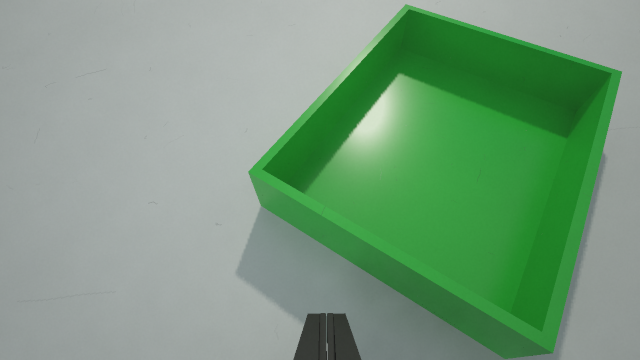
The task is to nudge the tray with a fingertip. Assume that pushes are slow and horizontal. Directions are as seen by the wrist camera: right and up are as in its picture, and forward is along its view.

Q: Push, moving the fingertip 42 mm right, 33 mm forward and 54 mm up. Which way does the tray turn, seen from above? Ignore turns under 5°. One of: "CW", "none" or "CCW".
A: none

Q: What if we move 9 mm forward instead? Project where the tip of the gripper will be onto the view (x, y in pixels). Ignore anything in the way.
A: [326, 314]

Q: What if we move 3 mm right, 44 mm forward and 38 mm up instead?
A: [331, 203]
